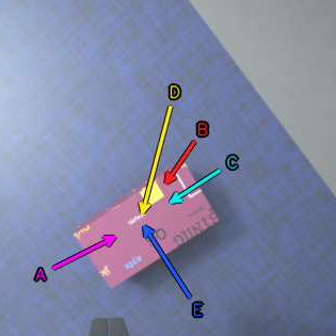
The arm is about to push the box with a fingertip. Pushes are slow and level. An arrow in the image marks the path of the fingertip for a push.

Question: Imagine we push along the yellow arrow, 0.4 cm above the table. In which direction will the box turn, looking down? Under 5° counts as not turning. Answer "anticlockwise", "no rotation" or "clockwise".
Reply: clockwise
